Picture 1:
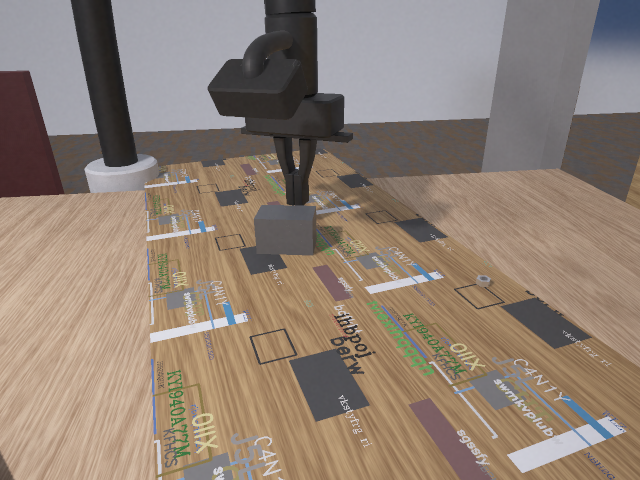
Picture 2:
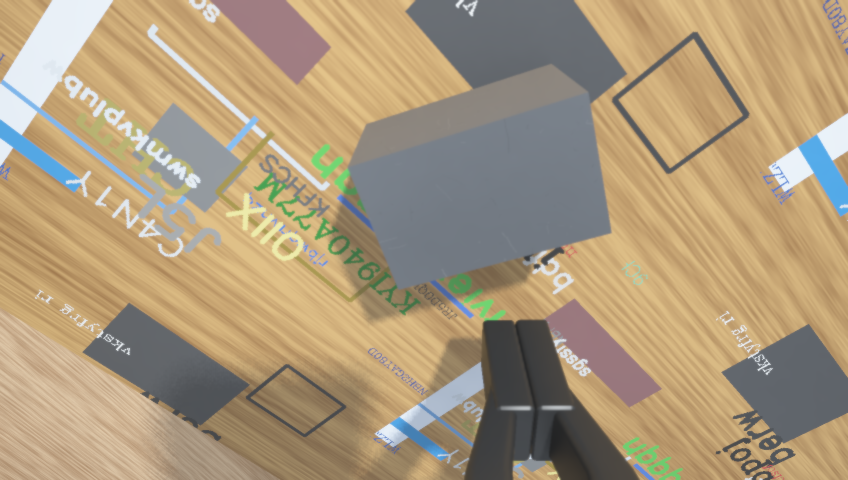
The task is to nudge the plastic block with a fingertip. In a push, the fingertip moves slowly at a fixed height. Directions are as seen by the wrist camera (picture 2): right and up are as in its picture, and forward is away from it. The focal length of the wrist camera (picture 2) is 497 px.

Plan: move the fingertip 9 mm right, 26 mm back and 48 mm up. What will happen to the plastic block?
It slides, and turns counterclockwise by about 40° (seen from above).

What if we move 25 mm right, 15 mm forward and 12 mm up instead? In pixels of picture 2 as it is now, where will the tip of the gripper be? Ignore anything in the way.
[585, 295]

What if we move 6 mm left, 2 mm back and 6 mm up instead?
[491, 325]

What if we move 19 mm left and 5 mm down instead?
[445, 360]

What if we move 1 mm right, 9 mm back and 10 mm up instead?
[523, 313]

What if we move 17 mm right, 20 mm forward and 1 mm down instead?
[553, 334]

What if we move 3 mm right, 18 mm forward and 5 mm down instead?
[511, 346]
